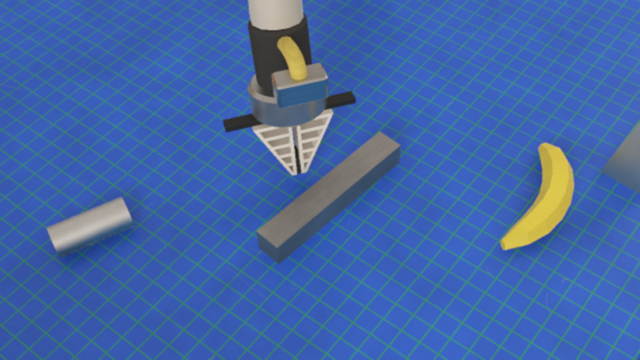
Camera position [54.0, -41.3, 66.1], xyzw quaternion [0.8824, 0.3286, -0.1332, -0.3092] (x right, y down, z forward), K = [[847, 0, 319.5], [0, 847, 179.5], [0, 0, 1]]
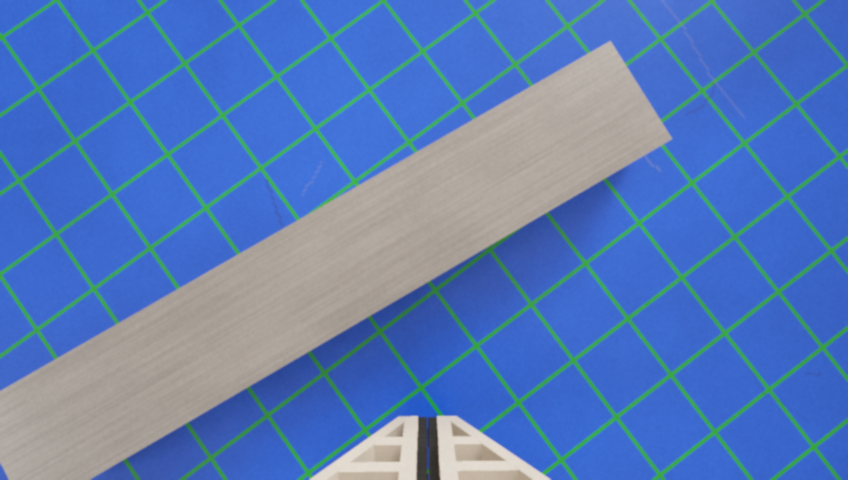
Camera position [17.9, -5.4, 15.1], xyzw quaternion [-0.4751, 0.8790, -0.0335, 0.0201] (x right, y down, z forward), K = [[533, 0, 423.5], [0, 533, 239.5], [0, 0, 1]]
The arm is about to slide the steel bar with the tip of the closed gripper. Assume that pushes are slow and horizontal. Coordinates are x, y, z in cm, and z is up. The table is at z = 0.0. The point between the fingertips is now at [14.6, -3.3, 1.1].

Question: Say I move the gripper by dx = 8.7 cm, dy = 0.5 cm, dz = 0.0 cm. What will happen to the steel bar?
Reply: It slides, and turns clockwise by about 35° (seen from above).
